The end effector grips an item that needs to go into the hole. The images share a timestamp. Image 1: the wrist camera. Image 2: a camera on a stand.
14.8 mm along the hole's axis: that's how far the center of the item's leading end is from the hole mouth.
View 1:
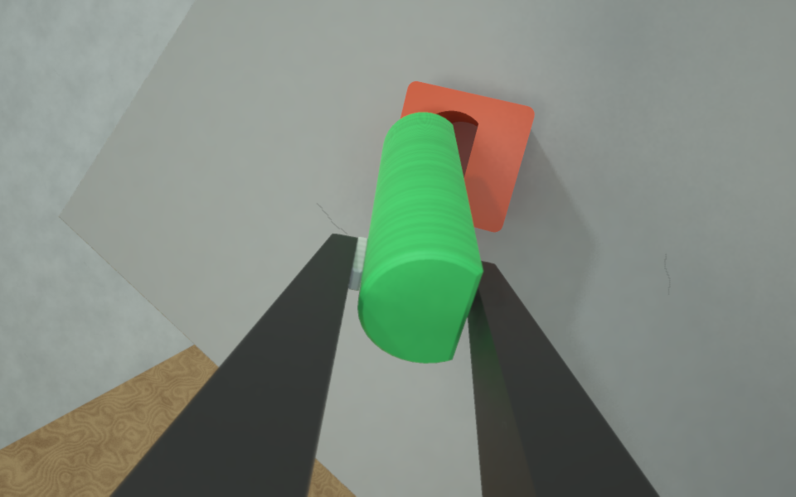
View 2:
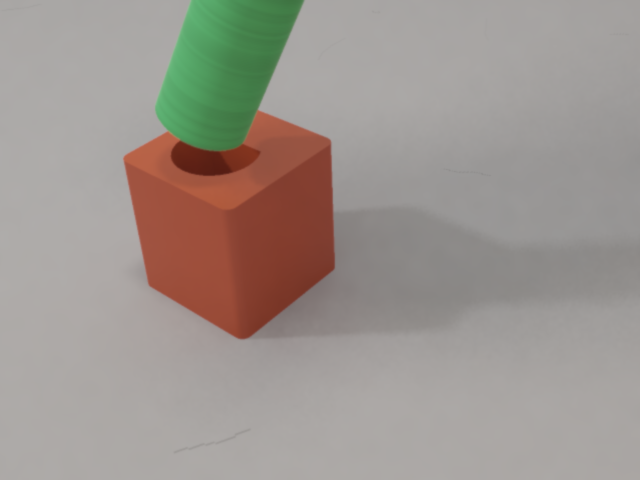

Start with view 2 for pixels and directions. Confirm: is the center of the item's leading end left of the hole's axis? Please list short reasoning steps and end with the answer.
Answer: Tip at [200, 123], hole at [216, 150]
Gap along the axis ≈ 14.8 mm
Pushed straight in, it lands at [205, 164]
Its miss has a component of 12.0 px left
Scale that way ≈ 3.18 px/mm
Offset = 12.0 / 3.18 = 3.8 mm
So: Yes
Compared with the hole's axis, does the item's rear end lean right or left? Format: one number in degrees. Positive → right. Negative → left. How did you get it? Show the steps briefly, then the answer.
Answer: Tip at [200, 123]
30 mm back along its center line: [232, 38]
If it were straight, that would be at [187, 30]
The difference has a component of 43.4 px right
At about 3.56 px/mm, that's 43.4 / 3.56 = 12.2 mm
Its rear end leans asin(12.2 / 30) = 24° that way, so its tip points left
So: 24
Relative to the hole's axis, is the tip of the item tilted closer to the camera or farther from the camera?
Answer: Farther
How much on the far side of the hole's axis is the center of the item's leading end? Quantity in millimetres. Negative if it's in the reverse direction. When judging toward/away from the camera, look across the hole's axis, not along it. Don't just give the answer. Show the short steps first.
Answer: Tip at [200, 123], hole at [216, 150]
Gap along the axis ≈ 14.8 mm
Pushed straight in, it lands at [205, 164]
Its miss has a component of 12.3 px closer to the camera
Scale that way ≈ 1.67 px/mm
Offset = 12.3 / 1.67 = 7.4 mm
So: -7.4
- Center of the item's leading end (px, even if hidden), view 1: [422, 150]
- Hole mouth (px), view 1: [449, 149]
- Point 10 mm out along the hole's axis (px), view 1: [446, 147]
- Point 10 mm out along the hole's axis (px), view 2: [212, 123]
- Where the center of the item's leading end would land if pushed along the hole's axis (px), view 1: [428, 152]
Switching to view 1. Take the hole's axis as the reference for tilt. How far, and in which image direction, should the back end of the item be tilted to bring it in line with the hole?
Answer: 9° to the left
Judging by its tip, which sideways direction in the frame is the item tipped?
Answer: Left
